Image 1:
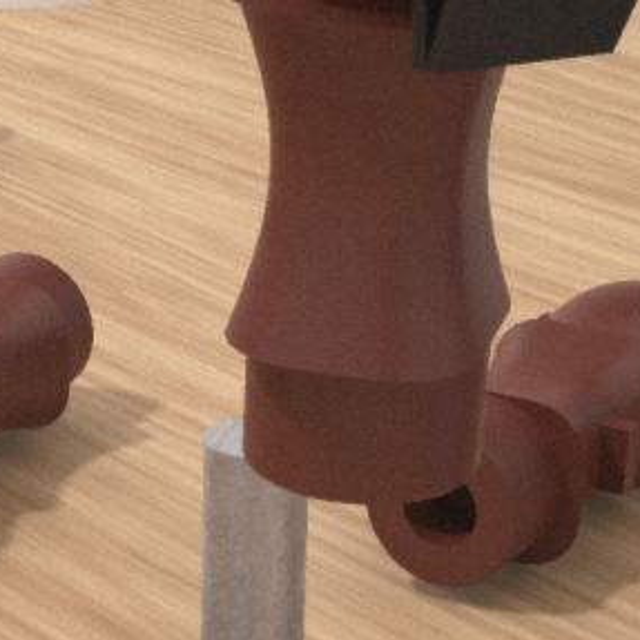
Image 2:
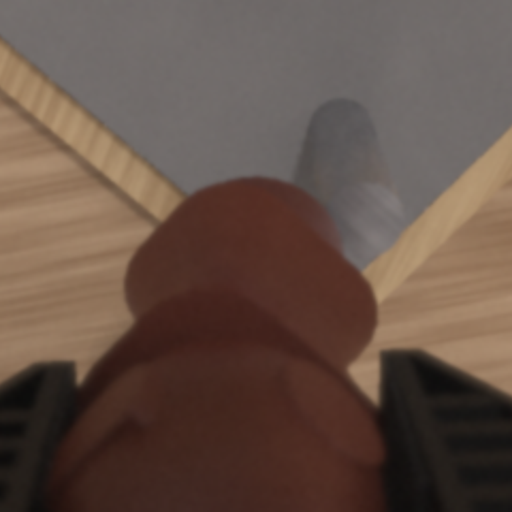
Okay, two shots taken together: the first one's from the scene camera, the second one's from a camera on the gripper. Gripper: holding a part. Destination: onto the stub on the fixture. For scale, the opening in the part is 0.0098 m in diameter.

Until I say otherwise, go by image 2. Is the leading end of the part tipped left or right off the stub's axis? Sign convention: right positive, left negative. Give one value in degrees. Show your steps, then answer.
Leading end at (256, 258)
30 mm back along its center line: (240, 379)
If it were straight, that would be at (255, 380)
The difference has a component of 15.6 px left
At about 10.76 px/mm, that's 15.6 / 10.76 = 1.4 mm
Its back end leans asin(1.4 / 30) = 3° that way, so its leading end points right
Answer: +3
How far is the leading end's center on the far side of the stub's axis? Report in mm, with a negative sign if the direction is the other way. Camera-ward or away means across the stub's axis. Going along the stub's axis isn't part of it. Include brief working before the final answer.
Image 2: leading end at (256, 258), stub at (363, 221)
Image 1: leading end at (360, 455), stub at (256, 437)
Let g be the gap along the axis, d the offset away from image 2's camera, and s the offset to the right in image 2
s ≈ -12.9 mm
In image 2 it looks 1.2 mm out along the axis: 0.36 g + 0.93 d + 0.12 s = 1.2
In image 1 it looks -1.4 mm out along the axis: 0.93 g + 0.2 d + 0.31 s = -1.4
Solving: g = 2.4 mm, d = 2.0 mm
Answer: +2.0
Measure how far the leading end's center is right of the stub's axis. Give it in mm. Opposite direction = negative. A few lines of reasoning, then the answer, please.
Leading end at (256, 258), stub at (363, 221)
Gap along the axis ≈ 2.3 mm
Pushed straight on, it lands at (256, 251)
Its miss has a component of 109.8 px left
Scale that way ≈ 8.51 px/mm
Offset = 109.8 / 8.51 = 12.9 mm
Answer: -12.9
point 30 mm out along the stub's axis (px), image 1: (263, 101)
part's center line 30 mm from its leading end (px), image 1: (383, 109)
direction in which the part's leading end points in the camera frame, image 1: [-0.01, 0.85, 0.53]
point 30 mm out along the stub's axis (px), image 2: (390, 332)
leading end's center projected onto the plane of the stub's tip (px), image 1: (359, 480)
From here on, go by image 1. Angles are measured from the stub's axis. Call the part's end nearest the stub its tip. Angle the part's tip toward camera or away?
toward
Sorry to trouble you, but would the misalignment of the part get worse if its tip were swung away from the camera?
Yes
